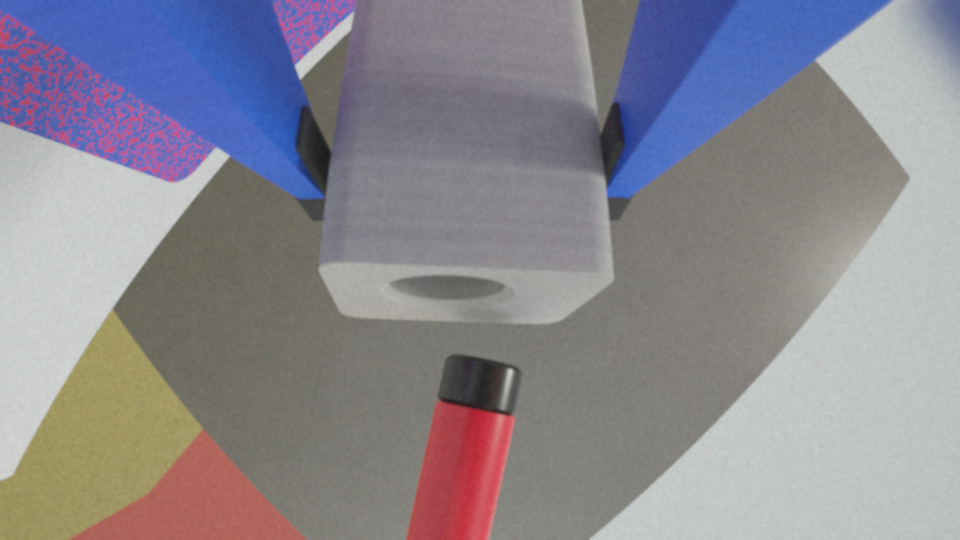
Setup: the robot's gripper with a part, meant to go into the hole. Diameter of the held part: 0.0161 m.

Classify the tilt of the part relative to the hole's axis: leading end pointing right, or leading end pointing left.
right
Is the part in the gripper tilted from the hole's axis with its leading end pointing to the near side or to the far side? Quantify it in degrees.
near side, 3 degrees
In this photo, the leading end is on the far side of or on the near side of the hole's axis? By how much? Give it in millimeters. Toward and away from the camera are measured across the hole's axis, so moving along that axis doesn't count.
far side, 18.8 mm
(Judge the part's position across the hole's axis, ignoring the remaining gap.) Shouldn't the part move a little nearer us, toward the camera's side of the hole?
Yes
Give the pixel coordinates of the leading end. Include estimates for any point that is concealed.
[485, 361]
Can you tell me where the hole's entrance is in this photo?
[447, 294]
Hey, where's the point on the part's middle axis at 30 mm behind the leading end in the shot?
[454, 505]
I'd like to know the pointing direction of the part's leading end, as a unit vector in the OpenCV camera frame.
[0.21, -0.95, 0.24]
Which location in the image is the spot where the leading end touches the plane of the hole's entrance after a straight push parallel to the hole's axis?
[485, 317]
